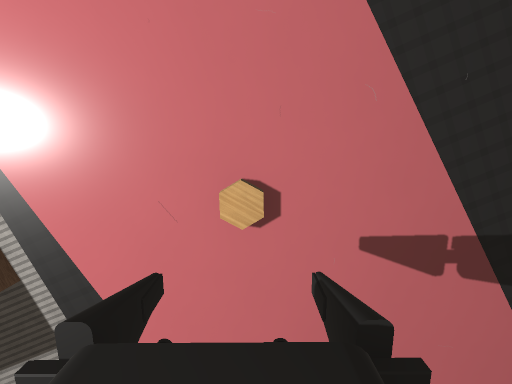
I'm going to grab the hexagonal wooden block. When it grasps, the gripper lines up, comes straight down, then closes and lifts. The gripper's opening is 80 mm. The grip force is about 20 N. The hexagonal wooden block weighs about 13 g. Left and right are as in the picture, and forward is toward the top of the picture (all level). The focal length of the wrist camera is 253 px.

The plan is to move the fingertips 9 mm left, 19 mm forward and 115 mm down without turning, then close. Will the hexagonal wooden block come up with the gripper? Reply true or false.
true

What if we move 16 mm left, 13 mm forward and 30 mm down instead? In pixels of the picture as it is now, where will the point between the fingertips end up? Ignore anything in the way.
(215, 239)

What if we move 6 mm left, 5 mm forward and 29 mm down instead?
(231, 251)

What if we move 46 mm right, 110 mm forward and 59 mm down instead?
(307, 90)

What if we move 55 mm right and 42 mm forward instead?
(344, 207)

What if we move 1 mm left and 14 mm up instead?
(233, 298)

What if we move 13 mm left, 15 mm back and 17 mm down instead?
(218, 290)

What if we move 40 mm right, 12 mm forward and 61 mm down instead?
(294, 225)

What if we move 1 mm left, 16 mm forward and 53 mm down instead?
(240, 224)
